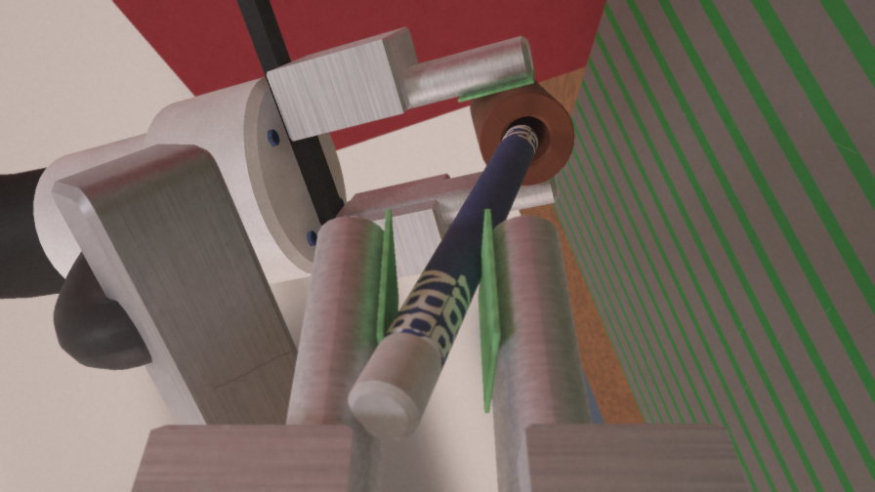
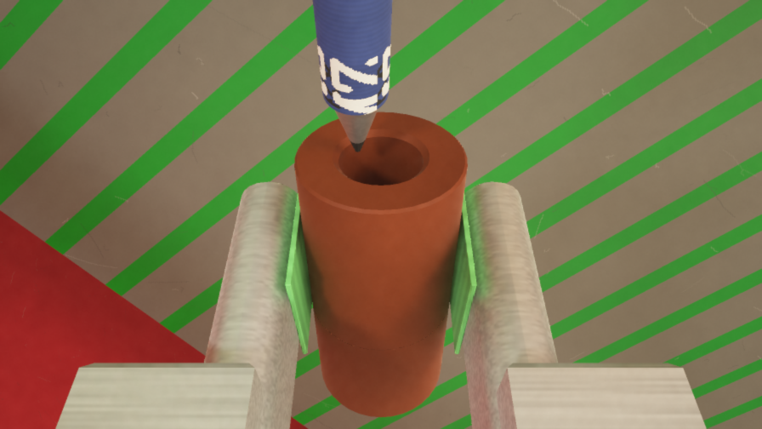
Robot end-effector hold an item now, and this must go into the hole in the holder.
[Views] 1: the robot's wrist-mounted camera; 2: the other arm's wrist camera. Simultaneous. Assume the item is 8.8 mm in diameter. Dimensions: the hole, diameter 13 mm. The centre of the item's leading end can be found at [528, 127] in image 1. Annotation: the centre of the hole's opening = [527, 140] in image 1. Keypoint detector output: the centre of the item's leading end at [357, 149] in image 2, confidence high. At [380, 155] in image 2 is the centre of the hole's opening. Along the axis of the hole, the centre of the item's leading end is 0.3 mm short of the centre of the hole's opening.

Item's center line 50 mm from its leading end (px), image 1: [491, 198]
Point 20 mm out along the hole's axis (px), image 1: [538, 159]
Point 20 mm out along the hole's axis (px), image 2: [380, 25]
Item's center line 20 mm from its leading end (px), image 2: [354, 45]
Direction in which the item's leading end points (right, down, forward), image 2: [-0.02, 0.53, 0.85]
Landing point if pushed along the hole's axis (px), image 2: [357, 151]
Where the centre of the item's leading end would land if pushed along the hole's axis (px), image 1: [528, 127]
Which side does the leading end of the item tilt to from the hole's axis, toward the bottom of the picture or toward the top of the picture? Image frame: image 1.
Up
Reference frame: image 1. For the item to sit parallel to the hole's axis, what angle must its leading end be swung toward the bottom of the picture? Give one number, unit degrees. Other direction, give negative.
5
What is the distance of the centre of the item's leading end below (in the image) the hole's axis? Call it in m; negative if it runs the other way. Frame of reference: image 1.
-0.0037
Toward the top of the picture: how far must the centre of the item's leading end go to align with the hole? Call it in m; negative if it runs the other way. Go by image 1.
-0.0037
